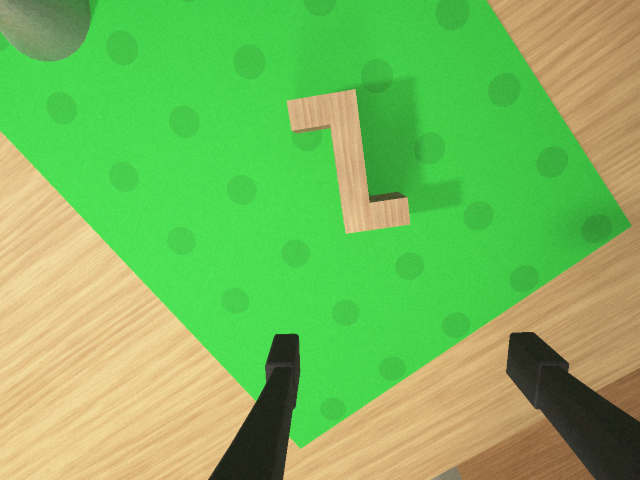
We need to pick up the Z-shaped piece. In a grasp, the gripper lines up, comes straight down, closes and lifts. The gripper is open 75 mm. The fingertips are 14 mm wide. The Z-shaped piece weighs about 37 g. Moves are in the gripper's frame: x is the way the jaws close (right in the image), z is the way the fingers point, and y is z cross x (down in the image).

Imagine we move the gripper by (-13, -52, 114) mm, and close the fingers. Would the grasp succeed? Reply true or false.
true
